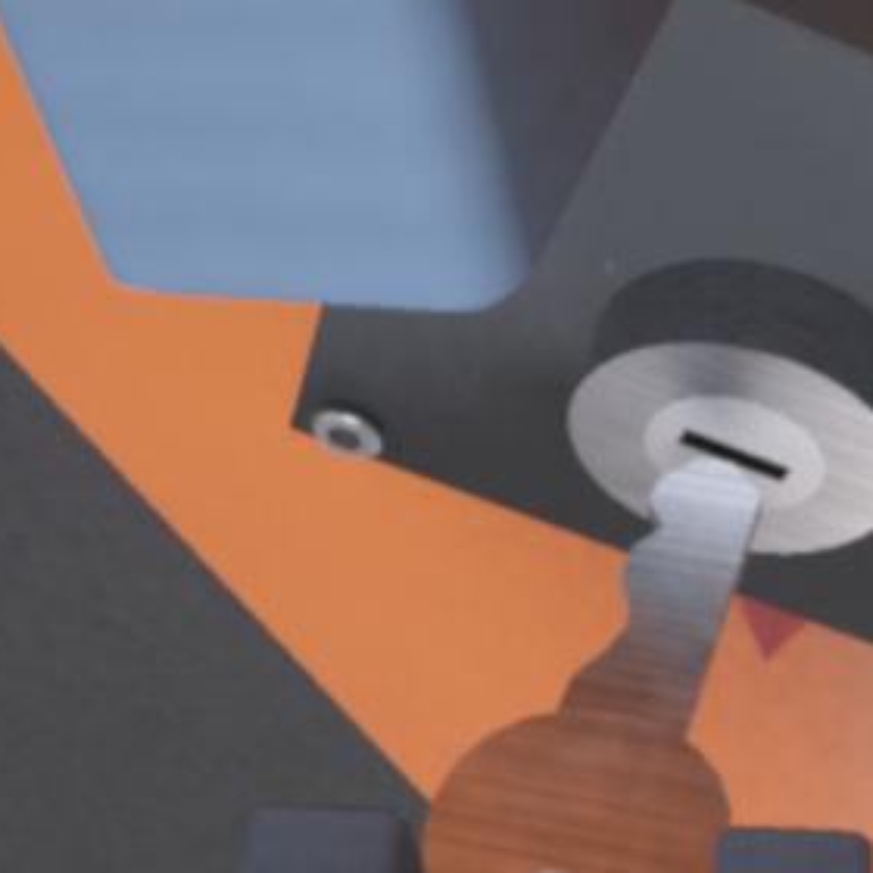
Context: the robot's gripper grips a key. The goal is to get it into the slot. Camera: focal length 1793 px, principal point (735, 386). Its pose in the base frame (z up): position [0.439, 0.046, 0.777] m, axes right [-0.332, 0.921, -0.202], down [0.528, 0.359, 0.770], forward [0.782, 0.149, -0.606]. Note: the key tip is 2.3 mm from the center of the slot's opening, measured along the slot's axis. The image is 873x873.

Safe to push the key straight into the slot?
Not yet. Tilt the key's rear end 4 degrees to the right and 14 degrees further from the camera, pivoting on its tip. Turn it 22 degrees clockwise, as seen from its rear end. Shift the key 1.1 mm to the right and 0.7 mm further from the camera. Then push it straight in.
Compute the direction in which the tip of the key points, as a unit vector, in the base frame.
[0.22, 0.11, -0.97]
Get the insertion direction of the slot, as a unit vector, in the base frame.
[0.00, 0.00, -1.00]
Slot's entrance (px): (734, 455)
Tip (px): (715, 469)
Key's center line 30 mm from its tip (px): (609, 757)
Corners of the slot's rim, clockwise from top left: (685, 427), (791, 468), (781, 482), (676, 442)
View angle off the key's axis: 42 degrees
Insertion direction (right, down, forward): [0.20, -0.77, 0.61]
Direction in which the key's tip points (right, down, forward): [0.22, -0.59, 0.77]
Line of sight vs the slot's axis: 55 degrees
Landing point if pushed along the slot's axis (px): (721, 446)
